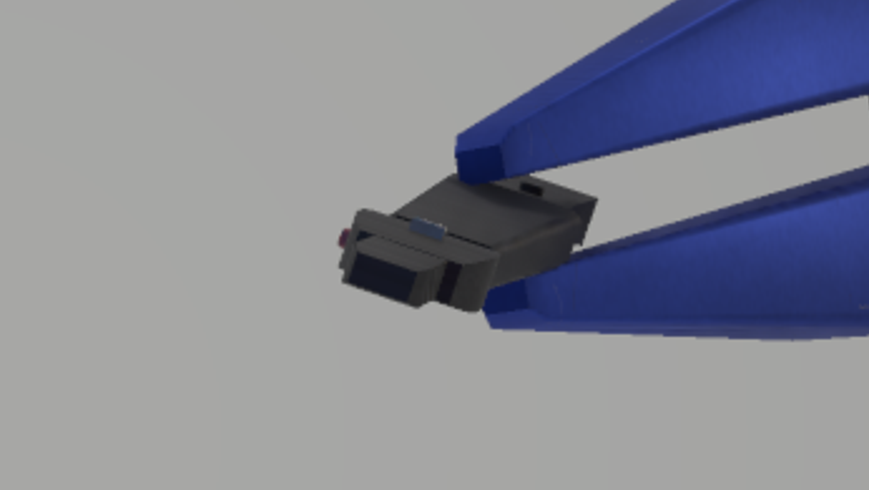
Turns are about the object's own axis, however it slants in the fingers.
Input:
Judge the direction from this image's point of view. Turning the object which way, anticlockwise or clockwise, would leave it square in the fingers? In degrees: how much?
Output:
Anticlockwise, 29°
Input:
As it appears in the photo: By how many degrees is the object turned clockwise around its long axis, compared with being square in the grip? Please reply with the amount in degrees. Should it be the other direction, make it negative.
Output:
+29
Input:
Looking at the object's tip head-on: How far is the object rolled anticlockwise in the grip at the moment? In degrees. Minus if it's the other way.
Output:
-29
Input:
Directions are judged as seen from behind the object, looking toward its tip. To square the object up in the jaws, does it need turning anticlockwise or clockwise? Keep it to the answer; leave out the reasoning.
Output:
Clockwise
